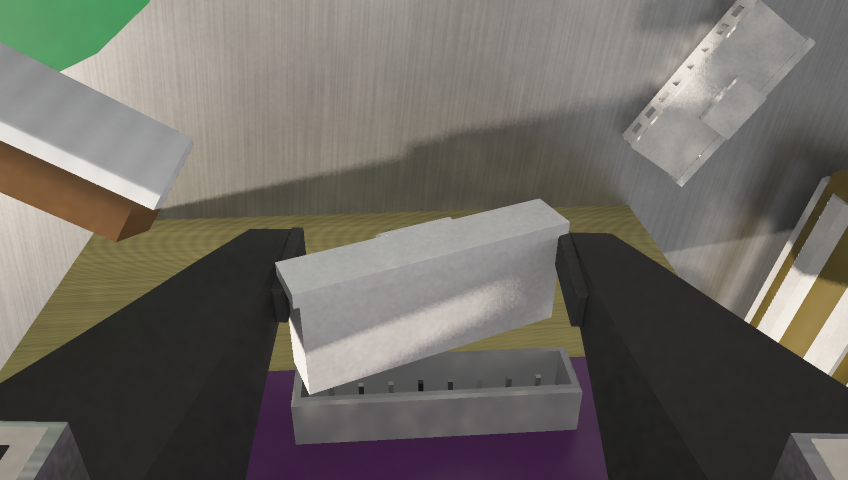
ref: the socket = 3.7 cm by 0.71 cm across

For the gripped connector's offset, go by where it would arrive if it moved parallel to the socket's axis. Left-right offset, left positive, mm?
1.1 mm
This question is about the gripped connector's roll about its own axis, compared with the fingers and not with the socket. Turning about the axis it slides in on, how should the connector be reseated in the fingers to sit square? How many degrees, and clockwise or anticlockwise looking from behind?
26 degrees clockwise
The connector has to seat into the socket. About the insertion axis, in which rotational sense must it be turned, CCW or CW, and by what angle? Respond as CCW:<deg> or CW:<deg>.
CW:21
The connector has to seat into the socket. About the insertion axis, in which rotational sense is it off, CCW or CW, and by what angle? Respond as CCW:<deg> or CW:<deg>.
CCW:21
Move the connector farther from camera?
No
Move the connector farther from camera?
No
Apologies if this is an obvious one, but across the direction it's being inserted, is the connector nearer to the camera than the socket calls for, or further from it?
further
